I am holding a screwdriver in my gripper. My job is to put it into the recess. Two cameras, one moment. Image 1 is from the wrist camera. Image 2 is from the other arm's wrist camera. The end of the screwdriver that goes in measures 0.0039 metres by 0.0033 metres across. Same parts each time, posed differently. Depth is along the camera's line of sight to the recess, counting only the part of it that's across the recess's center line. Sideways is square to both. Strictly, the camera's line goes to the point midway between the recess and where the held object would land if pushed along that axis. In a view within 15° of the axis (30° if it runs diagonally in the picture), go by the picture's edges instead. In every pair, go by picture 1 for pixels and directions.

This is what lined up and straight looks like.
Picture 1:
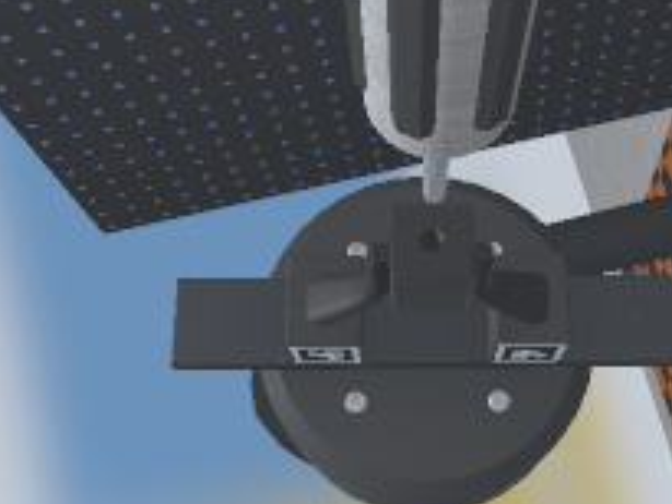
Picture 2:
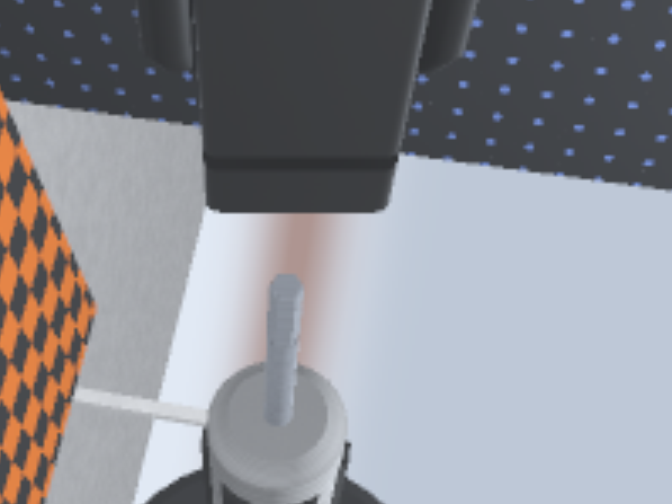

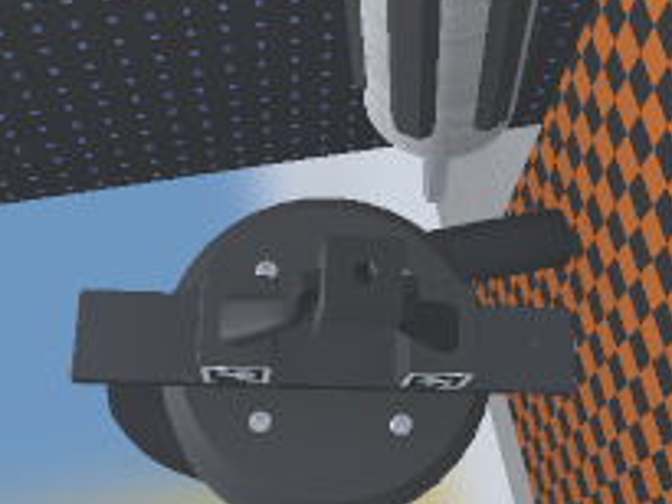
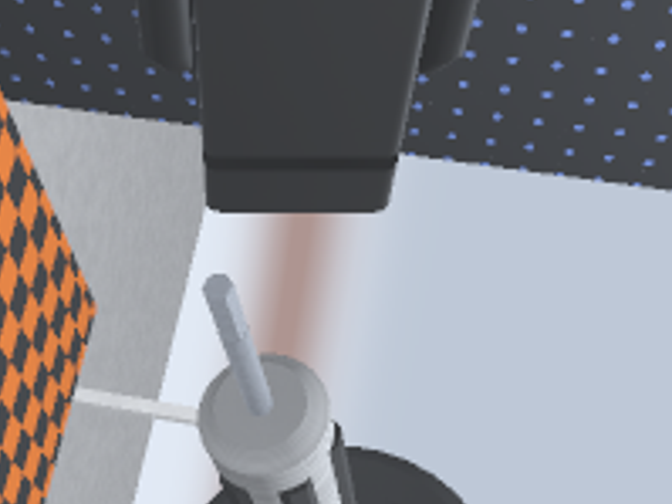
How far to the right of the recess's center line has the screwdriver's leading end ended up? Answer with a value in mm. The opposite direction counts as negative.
5.3
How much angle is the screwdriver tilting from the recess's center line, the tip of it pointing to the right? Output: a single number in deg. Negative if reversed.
9
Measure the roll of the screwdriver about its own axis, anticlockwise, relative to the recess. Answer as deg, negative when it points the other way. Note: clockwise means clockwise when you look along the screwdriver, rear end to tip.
0
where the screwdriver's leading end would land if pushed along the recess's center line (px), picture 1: (404, 251)
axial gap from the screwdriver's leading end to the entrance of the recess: 29.1 mm

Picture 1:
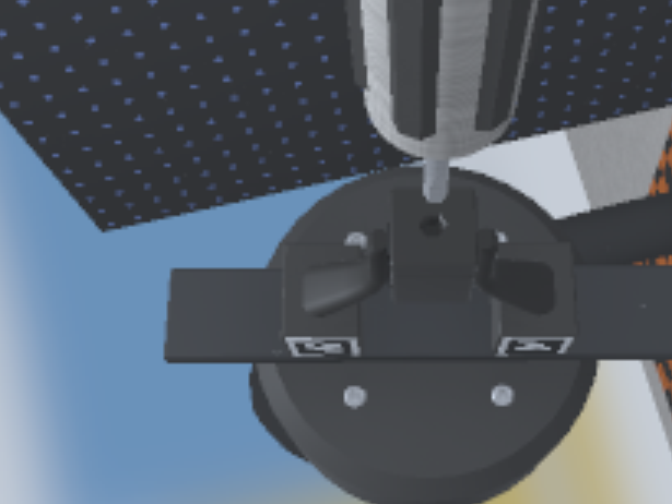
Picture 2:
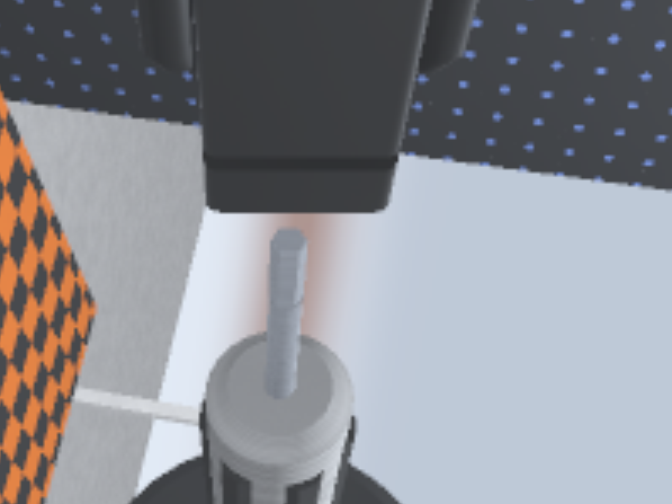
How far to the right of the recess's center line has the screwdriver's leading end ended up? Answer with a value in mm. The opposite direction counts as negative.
0.0
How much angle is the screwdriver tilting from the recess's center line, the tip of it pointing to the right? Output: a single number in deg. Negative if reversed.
0
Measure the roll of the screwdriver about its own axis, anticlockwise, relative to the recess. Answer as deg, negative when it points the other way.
0
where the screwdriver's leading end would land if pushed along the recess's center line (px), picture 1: (433, 225)
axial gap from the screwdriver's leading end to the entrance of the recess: 14.1 mm

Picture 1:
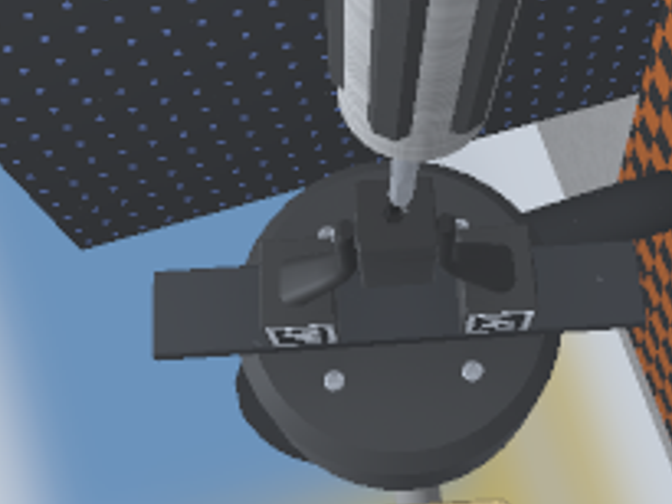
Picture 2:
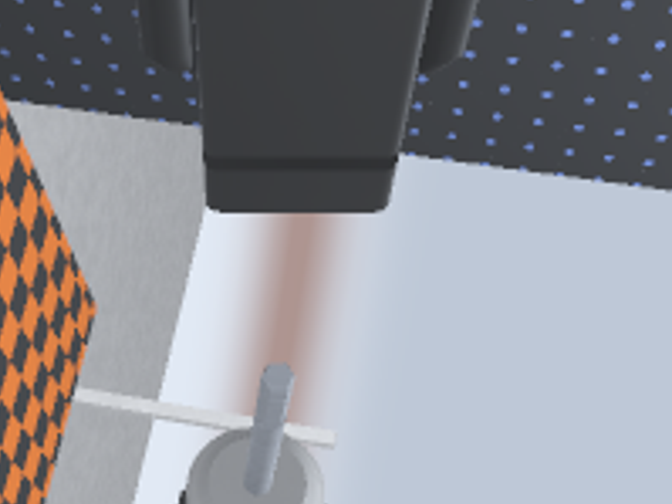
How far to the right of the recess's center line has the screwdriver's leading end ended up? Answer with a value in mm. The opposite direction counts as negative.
1.1
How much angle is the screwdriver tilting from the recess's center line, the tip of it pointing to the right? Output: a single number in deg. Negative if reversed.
-4
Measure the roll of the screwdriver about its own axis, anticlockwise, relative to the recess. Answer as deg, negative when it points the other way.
-4
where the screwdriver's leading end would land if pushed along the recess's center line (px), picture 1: (402, 253)
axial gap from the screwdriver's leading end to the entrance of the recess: 27.2 mm

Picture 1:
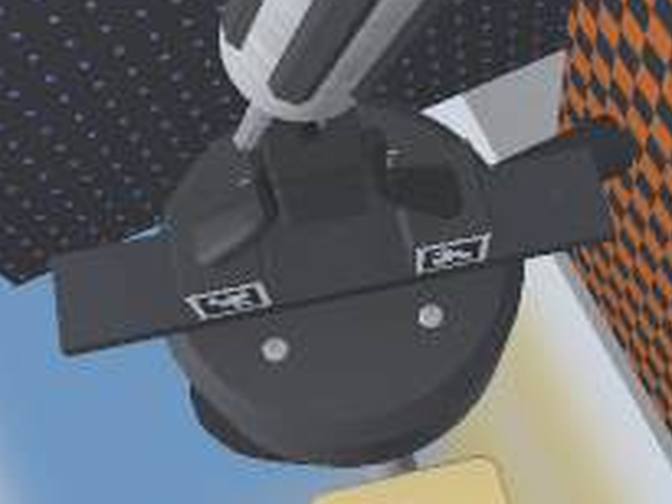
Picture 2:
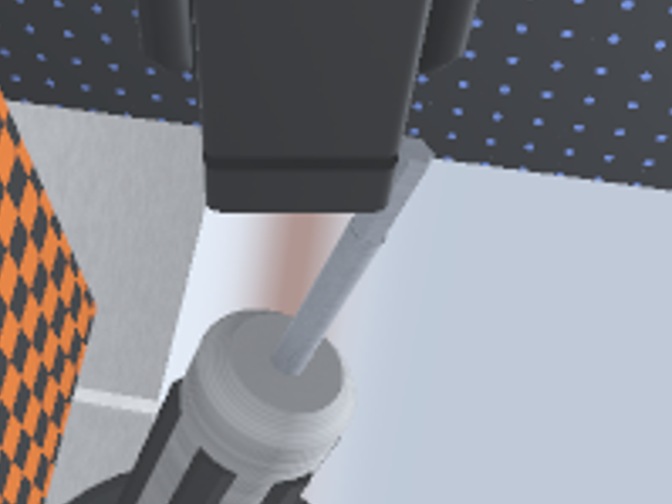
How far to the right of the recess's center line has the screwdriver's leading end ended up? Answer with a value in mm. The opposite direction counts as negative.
-10.6
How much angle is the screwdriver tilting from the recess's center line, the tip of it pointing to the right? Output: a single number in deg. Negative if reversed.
-18
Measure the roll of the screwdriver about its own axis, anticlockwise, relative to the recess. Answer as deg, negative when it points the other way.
-5
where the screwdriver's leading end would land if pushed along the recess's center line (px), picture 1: (245, 142)
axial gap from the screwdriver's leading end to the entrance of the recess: 0.7 mm

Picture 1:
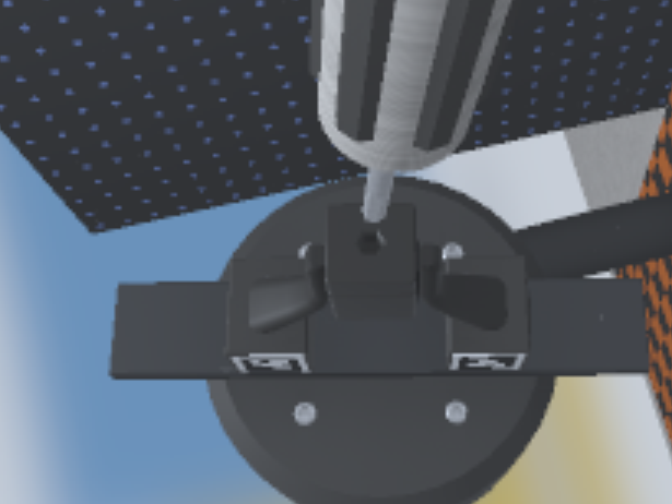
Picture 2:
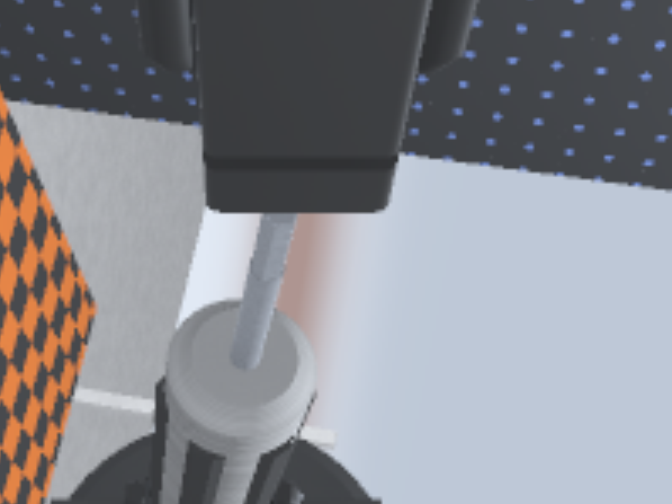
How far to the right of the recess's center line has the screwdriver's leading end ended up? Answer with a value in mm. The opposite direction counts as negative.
1.0
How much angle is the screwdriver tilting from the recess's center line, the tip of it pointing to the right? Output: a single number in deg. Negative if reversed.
-7
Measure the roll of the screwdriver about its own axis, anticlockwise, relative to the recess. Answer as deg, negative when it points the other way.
-13
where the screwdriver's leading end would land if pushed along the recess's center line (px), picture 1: (376, 236)
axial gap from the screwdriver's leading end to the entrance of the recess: 10.8 mm
